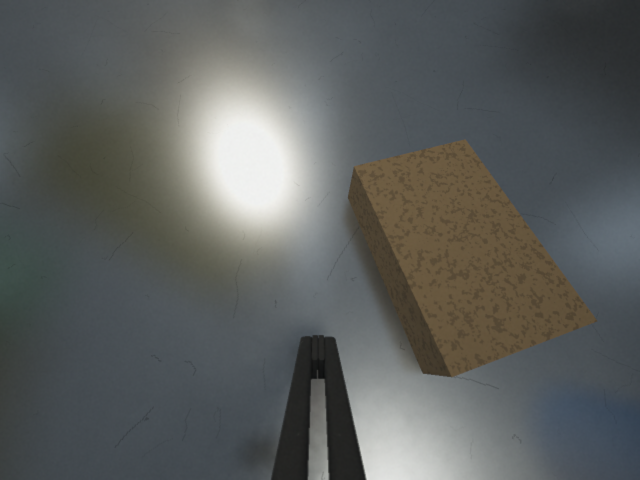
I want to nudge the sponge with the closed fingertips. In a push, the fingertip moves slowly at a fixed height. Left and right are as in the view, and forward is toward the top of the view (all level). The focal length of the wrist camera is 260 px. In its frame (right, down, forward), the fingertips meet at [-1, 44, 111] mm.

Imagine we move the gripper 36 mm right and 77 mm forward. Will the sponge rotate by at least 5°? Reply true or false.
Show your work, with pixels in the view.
The push goes from [317, 343] to [383, 194].
In the view, it goes mostly up.
The center of mass is at [445, 246].
The push's line passes left of the center of mass.
Pushing up, left of the center of mass, turns it clockwise.
Answer: true

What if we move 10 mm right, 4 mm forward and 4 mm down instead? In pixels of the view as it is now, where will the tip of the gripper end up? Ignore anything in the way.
[340, 333]
